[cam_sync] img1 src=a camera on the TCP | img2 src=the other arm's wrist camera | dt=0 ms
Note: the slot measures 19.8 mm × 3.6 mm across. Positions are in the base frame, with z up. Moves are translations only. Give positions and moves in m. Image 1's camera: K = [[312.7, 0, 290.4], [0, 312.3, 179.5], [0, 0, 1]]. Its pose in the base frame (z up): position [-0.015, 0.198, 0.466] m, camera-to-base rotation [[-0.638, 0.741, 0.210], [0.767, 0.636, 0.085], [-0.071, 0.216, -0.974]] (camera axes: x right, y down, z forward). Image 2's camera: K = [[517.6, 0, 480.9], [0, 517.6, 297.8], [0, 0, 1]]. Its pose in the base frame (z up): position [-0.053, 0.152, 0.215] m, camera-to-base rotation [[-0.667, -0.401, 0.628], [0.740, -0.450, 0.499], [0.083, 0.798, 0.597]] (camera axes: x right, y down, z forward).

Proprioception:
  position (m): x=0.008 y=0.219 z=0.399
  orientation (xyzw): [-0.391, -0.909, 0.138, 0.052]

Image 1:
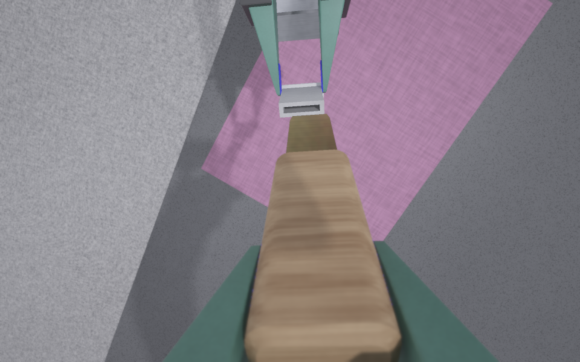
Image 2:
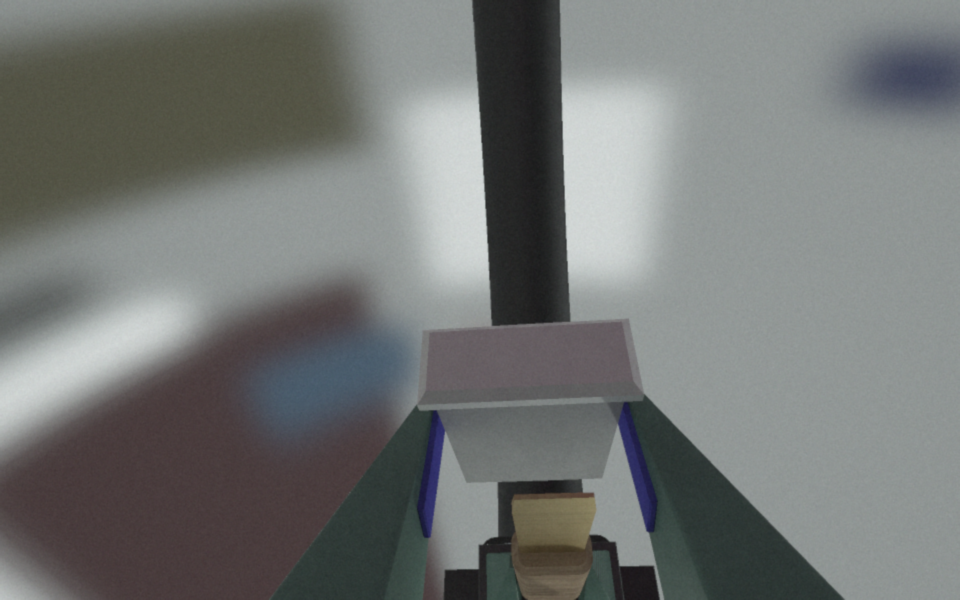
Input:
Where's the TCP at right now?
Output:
x=0.008 y=0.219 z=0.399
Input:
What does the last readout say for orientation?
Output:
[-0.391, -0.909, 0.138, 0.052]
